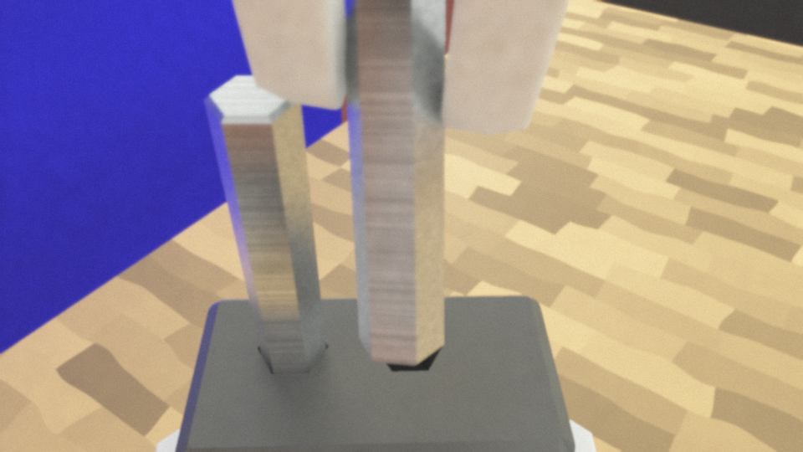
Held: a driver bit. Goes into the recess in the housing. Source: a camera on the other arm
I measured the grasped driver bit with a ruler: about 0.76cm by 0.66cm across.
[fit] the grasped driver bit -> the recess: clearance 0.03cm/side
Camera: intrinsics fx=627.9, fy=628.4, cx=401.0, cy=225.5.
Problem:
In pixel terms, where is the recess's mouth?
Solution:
(408, 345)
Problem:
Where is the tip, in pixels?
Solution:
(401, 345)
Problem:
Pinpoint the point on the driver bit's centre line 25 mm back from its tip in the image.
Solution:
(393, 54)
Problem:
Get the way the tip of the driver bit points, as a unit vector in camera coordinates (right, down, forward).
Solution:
[0.02, 0.93, 0.37]
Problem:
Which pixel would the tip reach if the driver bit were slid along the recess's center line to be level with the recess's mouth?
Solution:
(398, 427)
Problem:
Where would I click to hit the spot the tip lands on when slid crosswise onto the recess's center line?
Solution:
(412, 260)
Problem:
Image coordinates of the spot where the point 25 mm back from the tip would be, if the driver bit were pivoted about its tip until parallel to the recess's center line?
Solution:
(409, 101)
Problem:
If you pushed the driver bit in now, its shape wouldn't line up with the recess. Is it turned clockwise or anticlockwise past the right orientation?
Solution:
It's turned clockwise past it.
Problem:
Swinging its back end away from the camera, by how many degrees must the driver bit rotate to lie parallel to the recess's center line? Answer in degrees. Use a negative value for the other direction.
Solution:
-21.5
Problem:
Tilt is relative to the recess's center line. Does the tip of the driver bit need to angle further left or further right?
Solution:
Further left
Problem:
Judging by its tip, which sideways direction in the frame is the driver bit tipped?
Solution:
Right
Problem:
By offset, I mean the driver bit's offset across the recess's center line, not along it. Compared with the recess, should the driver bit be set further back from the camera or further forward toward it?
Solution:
Further back
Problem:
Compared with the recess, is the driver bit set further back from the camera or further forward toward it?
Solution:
Further forward
